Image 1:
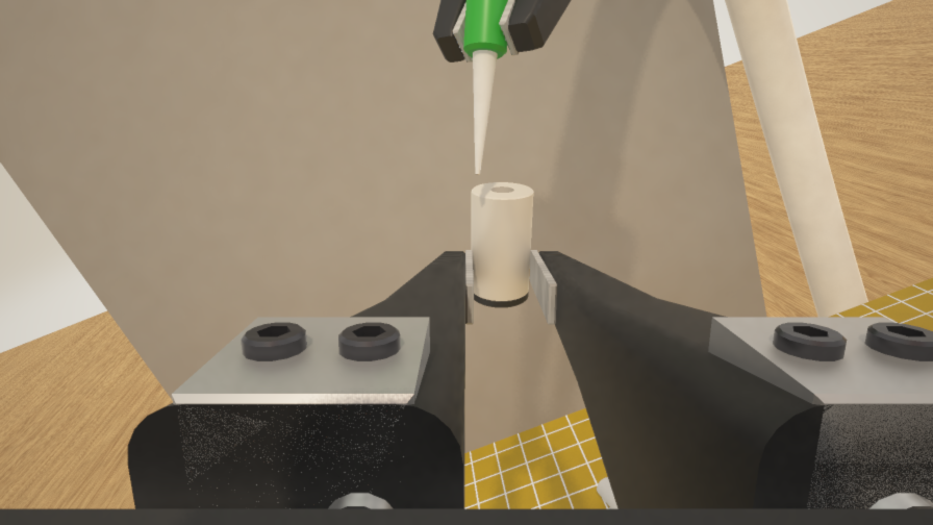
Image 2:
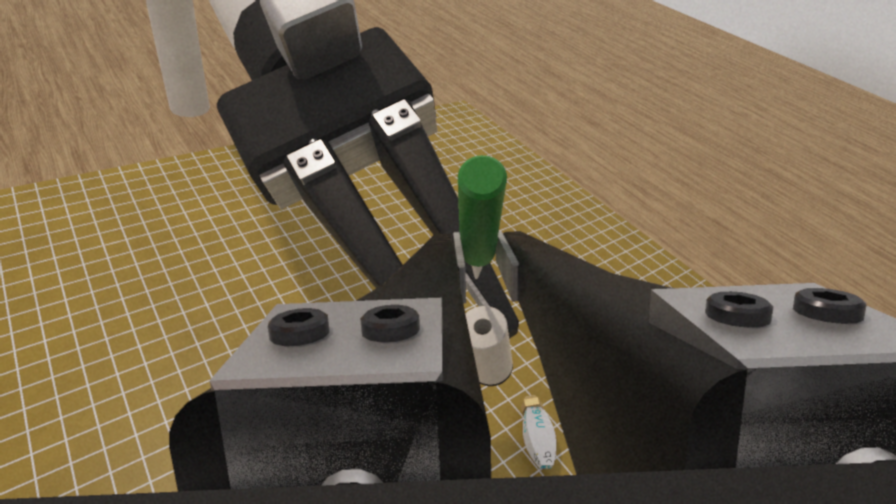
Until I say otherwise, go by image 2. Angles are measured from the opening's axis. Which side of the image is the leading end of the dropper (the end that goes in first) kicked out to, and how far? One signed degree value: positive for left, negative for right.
4°

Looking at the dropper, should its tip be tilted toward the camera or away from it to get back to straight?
toward

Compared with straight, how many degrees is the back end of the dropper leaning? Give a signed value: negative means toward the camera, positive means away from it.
-20°

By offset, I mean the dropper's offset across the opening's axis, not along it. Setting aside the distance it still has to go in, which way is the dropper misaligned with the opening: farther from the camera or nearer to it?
Farther
